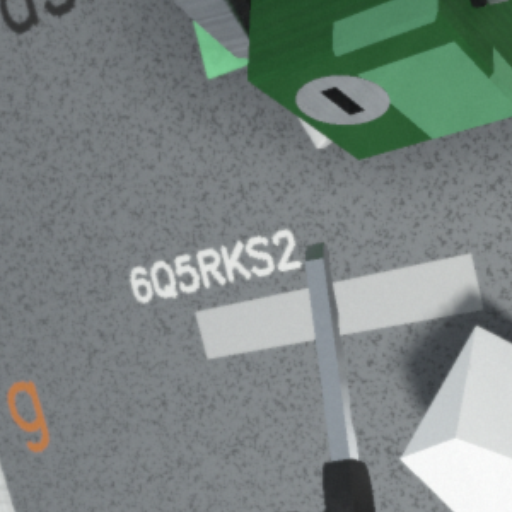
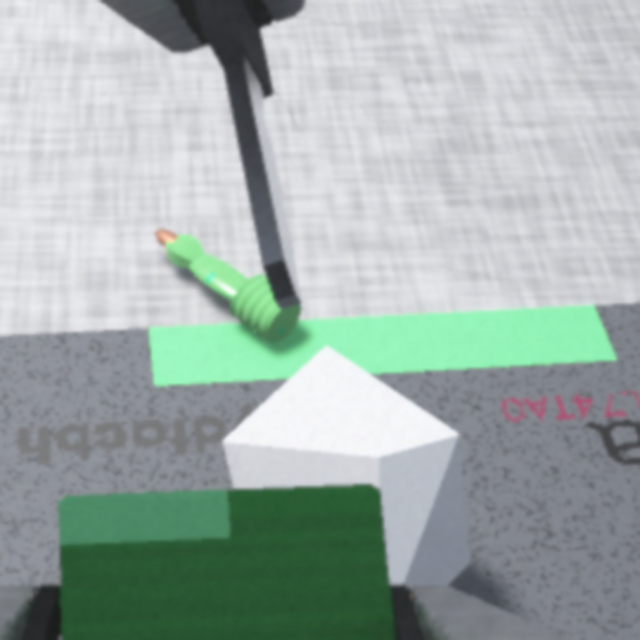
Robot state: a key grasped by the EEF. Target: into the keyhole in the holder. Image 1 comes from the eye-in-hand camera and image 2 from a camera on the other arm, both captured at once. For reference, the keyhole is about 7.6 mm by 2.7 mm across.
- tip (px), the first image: (316, 246)
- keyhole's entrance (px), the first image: (342, 101)
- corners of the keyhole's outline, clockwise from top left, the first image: (319, 91), (335, 86), (365, 110), (349, 115)
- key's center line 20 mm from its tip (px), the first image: (335, 388)
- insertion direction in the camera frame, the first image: [0.01, -0.97, 0.25]
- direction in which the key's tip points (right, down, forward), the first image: [-0.14, -0.97, 0.18]
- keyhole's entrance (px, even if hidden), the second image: (270, 507)
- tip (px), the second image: (288, 302)
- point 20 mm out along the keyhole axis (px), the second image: (256, 319)
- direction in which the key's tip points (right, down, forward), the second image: [0.16, 0.91, -0.39]
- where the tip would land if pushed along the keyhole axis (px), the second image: (304, 504)
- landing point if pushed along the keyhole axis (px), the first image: (320, 105)
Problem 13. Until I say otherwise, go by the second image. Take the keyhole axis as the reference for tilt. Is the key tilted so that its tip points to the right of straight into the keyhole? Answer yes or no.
yes
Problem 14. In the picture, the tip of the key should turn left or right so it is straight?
left
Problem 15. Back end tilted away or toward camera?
away
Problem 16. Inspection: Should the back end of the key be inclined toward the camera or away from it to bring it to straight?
The back end should be inclined 7° toward the camera.
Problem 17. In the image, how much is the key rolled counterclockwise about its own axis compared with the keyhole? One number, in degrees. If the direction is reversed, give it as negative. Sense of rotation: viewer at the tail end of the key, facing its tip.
-24
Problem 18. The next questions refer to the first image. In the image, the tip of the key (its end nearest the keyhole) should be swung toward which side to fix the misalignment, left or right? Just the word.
right
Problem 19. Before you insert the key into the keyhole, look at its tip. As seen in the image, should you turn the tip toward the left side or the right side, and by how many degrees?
The right side, 9 degrees
